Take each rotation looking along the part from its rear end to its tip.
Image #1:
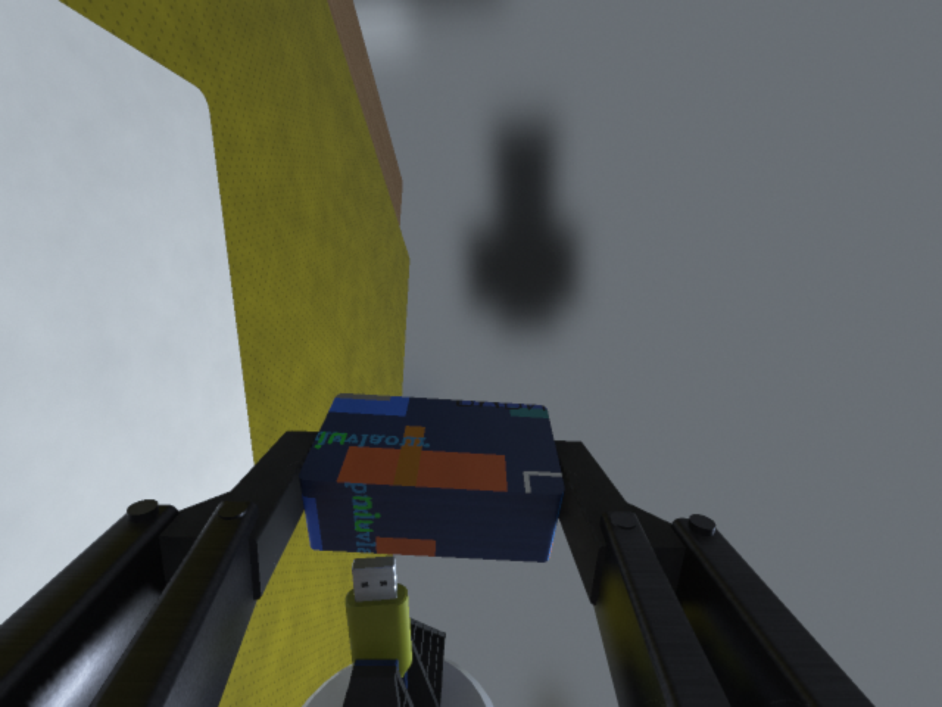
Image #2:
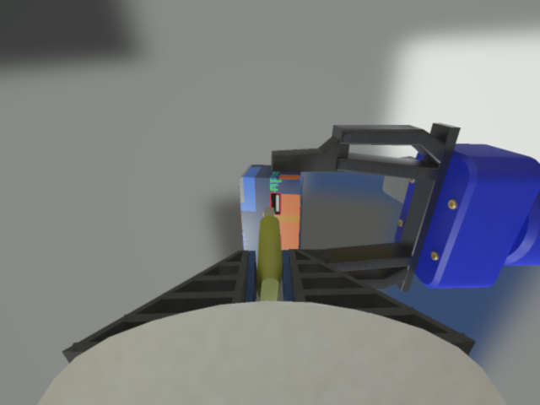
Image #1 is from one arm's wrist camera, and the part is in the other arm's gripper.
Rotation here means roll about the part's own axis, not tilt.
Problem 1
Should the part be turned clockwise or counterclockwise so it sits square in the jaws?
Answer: Counterclockwise
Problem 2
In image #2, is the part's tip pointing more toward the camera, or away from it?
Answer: Away
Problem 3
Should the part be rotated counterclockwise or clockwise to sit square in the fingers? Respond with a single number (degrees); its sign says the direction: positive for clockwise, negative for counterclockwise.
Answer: -6
